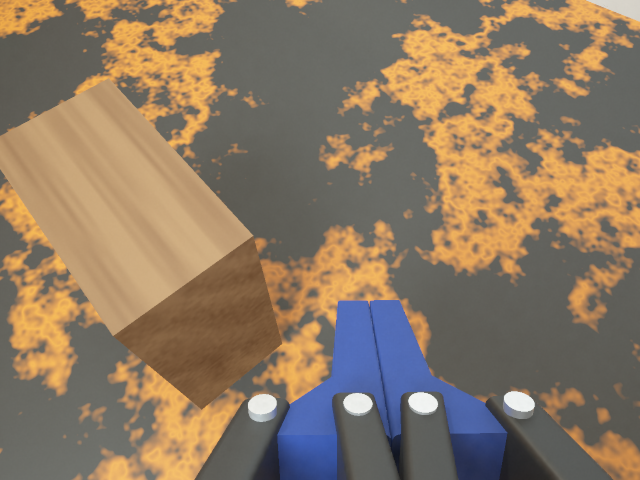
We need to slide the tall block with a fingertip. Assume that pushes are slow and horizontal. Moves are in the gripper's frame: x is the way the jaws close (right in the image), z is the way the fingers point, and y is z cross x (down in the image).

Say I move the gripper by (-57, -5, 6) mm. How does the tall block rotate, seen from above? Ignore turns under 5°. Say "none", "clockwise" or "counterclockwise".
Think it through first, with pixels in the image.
The push goes from (368, 334) to (133, 306).
In the image, it goes mostly left.
The center of mass is at (160, 262). Projected to the push's height, it's at (142, 235).
The push's line passes below the center of mass.
Pushing left, below the center of mass, turns it clockwise.
Answer: clockwise

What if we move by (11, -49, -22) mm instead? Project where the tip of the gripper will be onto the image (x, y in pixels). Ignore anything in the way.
(458, 150)
